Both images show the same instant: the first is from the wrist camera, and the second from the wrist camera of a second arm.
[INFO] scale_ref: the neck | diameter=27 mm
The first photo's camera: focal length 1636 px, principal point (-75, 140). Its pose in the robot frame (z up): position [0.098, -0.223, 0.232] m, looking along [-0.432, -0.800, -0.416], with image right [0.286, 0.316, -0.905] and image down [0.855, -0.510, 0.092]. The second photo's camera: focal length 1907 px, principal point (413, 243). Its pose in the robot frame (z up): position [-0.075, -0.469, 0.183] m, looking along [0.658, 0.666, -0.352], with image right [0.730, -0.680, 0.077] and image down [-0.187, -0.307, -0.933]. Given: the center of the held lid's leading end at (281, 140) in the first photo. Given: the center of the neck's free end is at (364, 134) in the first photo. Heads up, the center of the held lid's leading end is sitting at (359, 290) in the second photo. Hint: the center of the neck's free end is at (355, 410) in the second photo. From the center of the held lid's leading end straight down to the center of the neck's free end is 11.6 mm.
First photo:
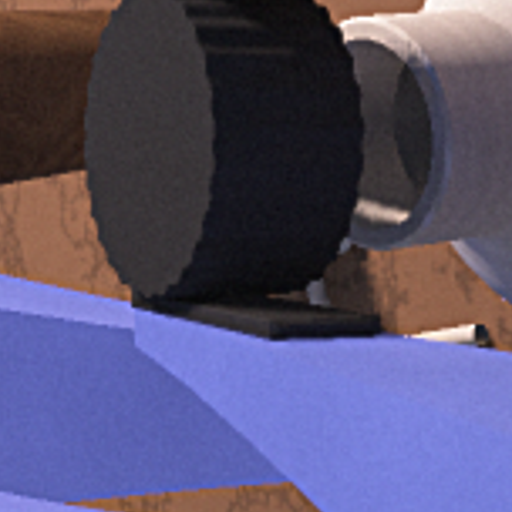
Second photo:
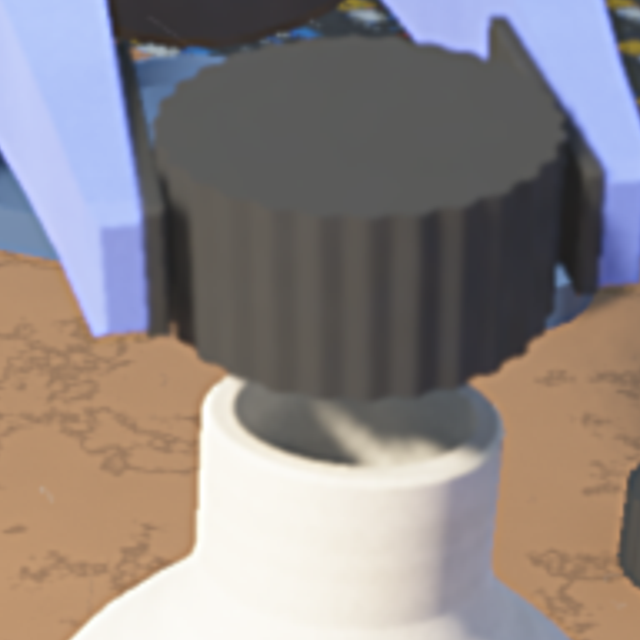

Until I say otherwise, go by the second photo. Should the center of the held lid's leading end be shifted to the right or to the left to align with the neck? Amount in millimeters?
0 mm
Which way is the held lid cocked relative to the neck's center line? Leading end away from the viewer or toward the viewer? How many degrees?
Away, 9.1 deg
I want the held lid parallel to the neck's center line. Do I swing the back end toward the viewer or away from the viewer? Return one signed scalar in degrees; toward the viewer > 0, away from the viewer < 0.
-9.1
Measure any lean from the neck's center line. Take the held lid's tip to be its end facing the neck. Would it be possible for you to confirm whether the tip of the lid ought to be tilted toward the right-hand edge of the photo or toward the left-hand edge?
It ought to be tilted toward the left-hand edge.
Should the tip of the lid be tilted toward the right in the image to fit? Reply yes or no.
no
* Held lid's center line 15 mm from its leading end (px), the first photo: (157, 140)
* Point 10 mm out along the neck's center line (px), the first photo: (293, 142)
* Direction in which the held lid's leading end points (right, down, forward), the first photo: [0.96, 0.00, 0.28]
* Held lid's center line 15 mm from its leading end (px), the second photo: (359, 137)
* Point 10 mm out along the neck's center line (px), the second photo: (362, 308)
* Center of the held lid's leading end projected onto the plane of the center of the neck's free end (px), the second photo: (350, 410)
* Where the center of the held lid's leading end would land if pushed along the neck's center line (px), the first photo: (364, 131)
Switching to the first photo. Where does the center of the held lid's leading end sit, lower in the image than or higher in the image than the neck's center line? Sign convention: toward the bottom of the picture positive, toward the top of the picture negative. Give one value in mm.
0
